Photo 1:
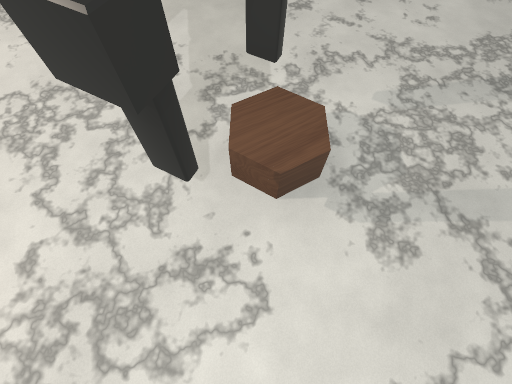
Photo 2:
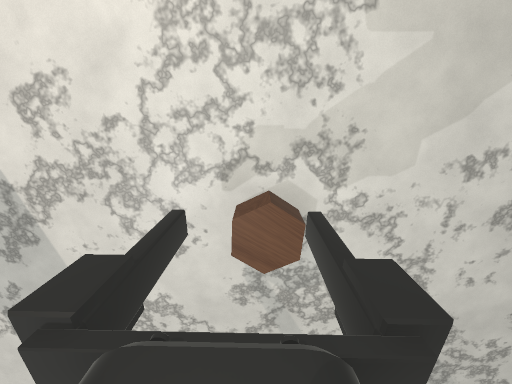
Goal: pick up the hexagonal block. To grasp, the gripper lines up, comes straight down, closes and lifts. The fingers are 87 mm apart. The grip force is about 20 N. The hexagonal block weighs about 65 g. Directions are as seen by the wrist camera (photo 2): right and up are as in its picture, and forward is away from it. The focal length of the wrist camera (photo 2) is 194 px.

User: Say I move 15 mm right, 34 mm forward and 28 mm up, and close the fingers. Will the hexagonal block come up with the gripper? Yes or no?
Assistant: No

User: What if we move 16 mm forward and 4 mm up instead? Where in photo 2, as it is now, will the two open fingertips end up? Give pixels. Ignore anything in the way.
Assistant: [194, 214] and [300, 216]

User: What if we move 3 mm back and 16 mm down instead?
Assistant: [185, 244] and [306, 246]

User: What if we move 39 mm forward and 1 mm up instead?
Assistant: [201, 215] and [295, 216]

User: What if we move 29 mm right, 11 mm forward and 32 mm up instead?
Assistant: [229, 179] and [339, 181]
